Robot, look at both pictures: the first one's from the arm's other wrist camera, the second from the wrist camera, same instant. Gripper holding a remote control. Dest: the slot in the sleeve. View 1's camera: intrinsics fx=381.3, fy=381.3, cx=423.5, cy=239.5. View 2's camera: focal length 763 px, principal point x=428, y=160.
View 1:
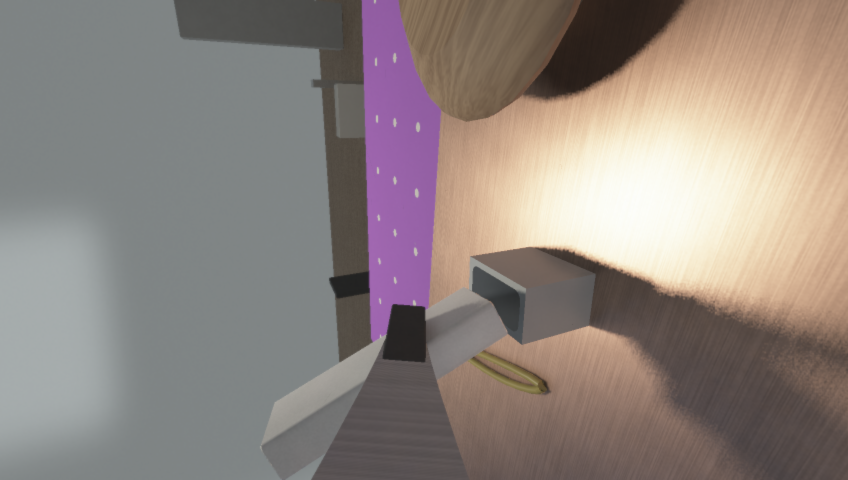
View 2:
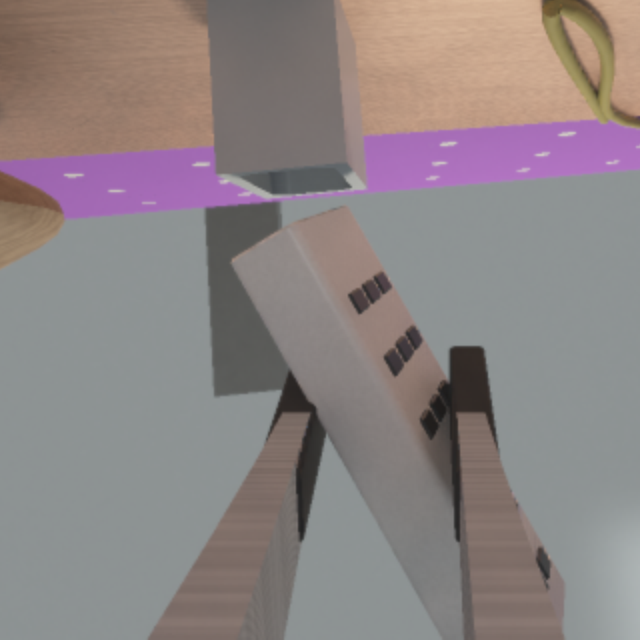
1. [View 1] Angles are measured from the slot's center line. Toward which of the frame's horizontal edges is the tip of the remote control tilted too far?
Toward the top edge
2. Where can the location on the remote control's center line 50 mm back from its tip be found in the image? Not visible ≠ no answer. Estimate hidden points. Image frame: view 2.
x=429, y=469
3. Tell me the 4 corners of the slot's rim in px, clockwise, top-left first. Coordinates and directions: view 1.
x=472, y=263, x=520, y=292, x=517, y=335, x=471, y=299
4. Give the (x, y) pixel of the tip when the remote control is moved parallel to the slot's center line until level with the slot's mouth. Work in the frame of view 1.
x=505, y=303
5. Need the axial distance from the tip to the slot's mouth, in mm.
10 mm
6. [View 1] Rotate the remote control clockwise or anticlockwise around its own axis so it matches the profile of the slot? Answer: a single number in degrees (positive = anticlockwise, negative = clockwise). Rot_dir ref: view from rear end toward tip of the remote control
-15
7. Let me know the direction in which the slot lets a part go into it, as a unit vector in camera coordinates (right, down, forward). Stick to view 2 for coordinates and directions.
[-0.10, -0.98, 0.16]
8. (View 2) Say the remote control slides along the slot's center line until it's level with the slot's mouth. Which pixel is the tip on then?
x=289, y=177
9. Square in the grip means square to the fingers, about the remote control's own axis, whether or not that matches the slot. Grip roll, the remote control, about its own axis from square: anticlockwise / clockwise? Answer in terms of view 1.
anticlockwise
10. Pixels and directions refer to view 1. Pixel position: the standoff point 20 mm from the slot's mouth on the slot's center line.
x=450, y=306
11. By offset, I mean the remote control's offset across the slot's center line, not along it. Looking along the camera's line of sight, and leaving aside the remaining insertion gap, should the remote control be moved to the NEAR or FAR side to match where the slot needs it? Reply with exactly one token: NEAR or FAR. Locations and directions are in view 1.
FAR
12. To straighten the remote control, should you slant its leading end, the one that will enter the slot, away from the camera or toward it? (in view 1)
away
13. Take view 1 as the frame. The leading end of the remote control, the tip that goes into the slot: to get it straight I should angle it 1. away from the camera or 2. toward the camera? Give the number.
1
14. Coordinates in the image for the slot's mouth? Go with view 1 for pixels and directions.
x=493, y=296
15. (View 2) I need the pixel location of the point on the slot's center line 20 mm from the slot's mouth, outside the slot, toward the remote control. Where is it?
x=308, y=284
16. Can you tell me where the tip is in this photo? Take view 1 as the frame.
x=484, y=308
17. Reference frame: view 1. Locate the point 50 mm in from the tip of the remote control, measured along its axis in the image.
x=368, y=381
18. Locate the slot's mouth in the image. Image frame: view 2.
x=301, y=183
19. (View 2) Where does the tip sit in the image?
x=293, y=229
